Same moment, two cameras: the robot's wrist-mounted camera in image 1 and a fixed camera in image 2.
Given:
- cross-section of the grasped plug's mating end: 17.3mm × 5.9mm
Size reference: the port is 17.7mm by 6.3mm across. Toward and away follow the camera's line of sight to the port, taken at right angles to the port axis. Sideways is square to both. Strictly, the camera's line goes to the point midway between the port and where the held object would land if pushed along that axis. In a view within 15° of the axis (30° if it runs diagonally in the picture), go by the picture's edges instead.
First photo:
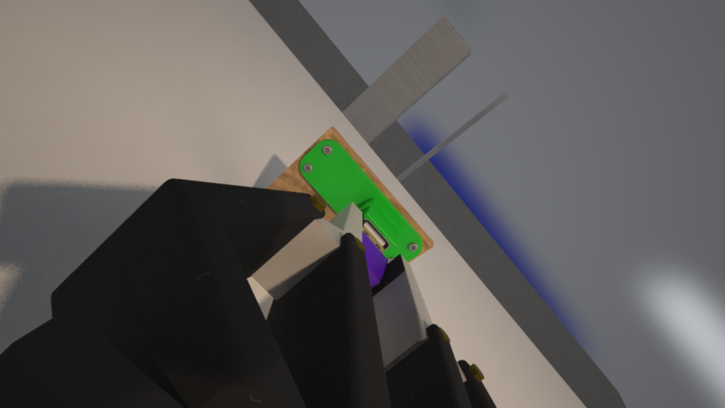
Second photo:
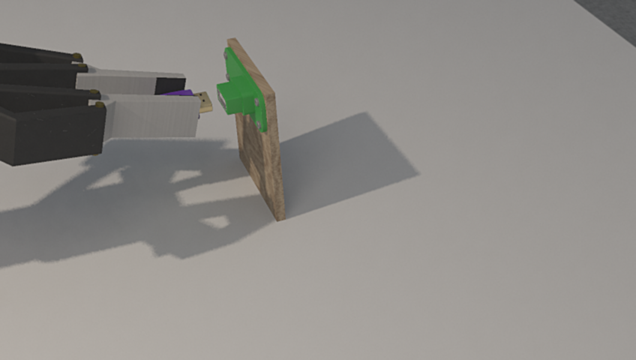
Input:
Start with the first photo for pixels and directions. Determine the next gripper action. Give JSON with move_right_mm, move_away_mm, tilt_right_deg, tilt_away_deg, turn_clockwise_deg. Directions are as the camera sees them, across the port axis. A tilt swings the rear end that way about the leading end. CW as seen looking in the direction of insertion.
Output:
{"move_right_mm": 1.0, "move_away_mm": 0.6, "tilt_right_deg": 2, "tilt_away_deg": 1, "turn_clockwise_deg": 0}
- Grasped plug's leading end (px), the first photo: (369, 240)
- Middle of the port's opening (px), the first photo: (373, 235)
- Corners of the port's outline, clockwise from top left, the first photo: (356, 225), (366, 217), (391, 245), (381, 252)
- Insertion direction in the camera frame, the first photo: [0.22, -0.35, 0.91]
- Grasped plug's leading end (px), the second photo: (209, 101)
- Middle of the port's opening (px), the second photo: (221, 99)
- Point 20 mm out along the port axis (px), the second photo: (187, 106)
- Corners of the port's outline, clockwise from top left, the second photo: (217, 88), (225, 101), (226, 111), (218, 97)
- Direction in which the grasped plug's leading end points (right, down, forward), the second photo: [0.95, -0.20, 0.23]
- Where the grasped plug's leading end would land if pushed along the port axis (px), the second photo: (221, 98)
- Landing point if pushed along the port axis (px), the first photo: (372, 233)

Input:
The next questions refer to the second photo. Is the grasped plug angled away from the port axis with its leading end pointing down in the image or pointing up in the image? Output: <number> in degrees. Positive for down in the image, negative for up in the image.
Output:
1

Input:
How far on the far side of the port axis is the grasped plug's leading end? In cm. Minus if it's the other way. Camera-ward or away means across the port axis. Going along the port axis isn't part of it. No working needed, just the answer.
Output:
0.10
